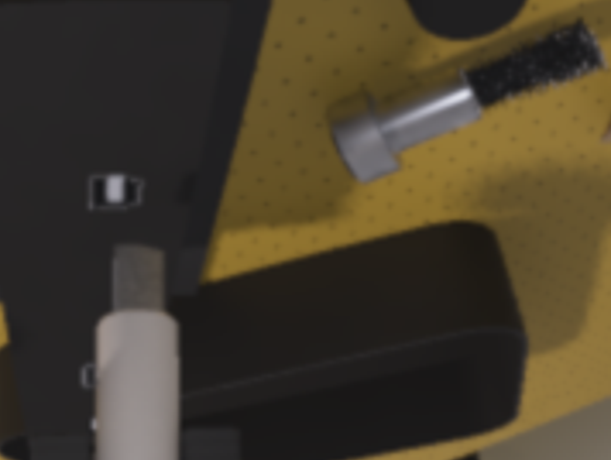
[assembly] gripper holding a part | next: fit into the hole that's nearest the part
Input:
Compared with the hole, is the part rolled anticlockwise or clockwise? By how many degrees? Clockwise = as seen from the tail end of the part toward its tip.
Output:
Unclear from this view: probably between 24.0° clockwise and 3.0° anticlockwise. A closer look or another angle would help.

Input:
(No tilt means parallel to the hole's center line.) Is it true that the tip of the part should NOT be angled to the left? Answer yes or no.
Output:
no

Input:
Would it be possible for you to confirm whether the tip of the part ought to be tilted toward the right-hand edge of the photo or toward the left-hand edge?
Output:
It ought to be tilted toward the left-hand edge.

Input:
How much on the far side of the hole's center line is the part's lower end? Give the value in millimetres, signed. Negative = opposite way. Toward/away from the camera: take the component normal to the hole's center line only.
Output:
3.1

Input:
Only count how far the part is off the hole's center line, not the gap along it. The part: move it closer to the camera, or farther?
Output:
Closer

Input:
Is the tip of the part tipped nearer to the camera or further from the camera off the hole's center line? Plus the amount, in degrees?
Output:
Nearer, 1.8°

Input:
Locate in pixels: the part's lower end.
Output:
[137, 257]

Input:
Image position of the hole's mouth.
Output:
[115, 192]

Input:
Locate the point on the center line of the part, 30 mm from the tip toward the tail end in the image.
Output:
[136, 439]

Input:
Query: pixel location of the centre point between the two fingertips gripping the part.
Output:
[133, 438]

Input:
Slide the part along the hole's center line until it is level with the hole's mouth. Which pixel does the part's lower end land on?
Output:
[131, 202]

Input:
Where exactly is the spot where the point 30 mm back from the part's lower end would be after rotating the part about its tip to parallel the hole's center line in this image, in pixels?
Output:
[154, 436]

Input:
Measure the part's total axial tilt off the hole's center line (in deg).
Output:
5.3°
